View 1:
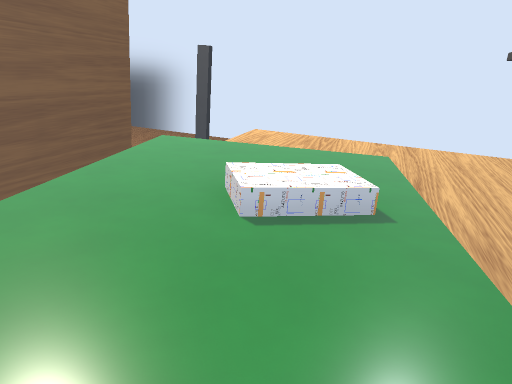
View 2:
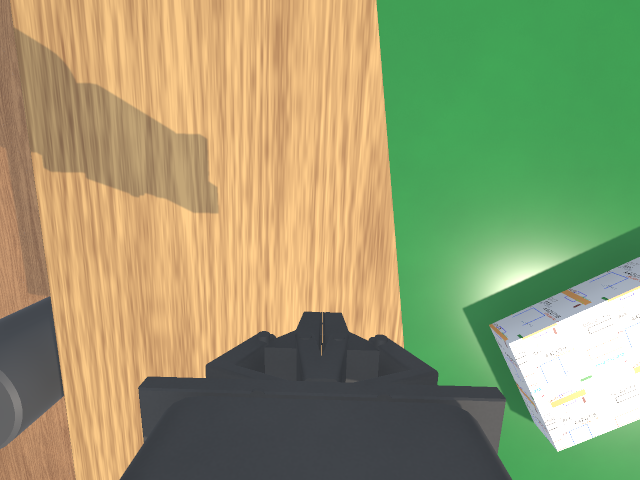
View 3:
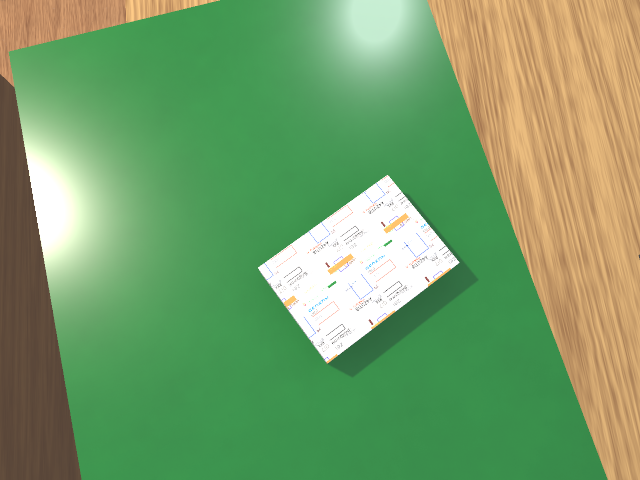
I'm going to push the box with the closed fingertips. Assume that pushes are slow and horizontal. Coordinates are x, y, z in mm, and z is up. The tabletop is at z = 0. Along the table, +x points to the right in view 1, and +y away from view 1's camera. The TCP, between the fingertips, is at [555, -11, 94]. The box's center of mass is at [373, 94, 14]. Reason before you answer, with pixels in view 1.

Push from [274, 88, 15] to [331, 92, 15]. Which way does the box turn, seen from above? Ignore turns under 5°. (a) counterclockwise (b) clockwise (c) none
Center of mass: [296, 187]
Path: [199, 180] to [255, 183]
Looking along the push, its line passes 1 mm left of the center of mass.
That leaves almost no lever to turn it.
Answer: c
